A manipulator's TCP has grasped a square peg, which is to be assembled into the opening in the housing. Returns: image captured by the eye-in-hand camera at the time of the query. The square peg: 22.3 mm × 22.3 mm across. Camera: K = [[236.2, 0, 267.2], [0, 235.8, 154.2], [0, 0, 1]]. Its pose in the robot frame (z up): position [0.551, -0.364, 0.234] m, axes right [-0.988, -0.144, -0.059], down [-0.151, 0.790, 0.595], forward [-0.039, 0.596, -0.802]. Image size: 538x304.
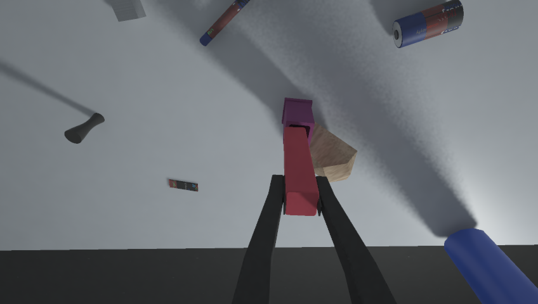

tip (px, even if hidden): (294, 136)
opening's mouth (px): (298, 134)
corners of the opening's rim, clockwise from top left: (289, 123), (310, 126), (306, 143), (286, 141)
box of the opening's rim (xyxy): [286, 123, 310, 143]
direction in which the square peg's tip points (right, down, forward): [0.05, -0.50, 0.86]
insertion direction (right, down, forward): [0.06, -0.59, 0.80]
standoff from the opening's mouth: 1 mm
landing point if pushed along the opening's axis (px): (294, 135)
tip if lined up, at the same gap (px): (298, 134)

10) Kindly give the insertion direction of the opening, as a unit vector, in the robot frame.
[0.00, 0.00, -1.00]

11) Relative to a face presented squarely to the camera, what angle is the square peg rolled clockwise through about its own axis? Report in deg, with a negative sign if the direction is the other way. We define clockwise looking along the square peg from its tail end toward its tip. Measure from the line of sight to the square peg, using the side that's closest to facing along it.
+9

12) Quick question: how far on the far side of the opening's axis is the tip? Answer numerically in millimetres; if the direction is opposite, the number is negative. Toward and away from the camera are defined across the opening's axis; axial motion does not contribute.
+2

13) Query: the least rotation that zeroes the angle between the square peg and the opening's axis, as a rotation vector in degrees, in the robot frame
[-6, 0, 0]

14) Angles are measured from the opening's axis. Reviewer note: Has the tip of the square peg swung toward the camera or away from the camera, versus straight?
The tip has swung 6° away from the camera.

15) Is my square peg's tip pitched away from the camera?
Yes.

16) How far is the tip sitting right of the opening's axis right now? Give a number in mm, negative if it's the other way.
-5

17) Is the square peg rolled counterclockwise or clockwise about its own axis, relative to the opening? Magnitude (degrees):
counterclockwise, 5°
